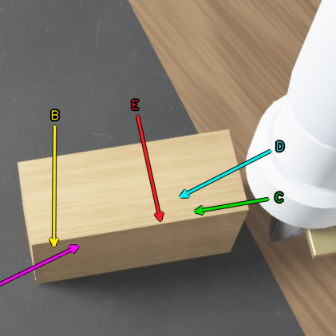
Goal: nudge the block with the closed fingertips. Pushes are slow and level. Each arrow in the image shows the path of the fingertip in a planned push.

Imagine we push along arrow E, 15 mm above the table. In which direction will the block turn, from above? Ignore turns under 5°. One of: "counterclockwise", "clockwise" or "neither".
clockwise
